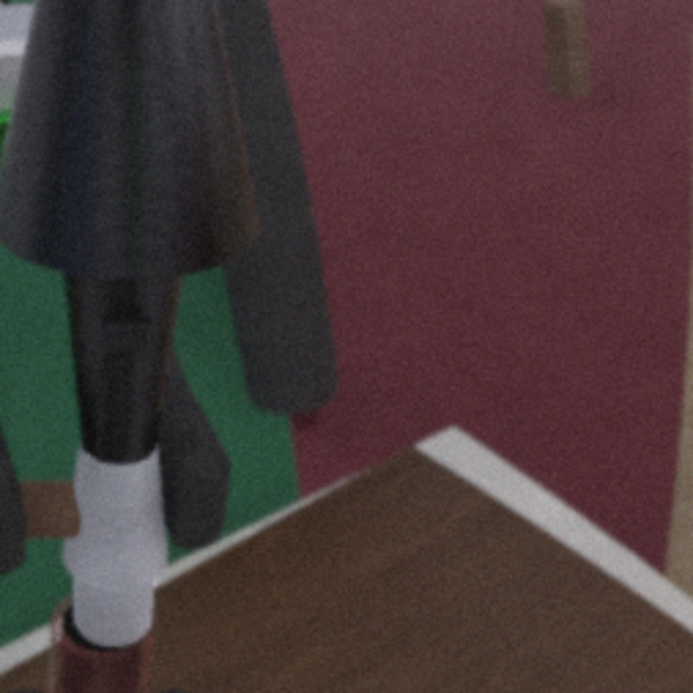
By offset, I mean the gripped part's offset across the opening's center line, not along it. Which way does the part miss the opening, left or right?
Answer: right
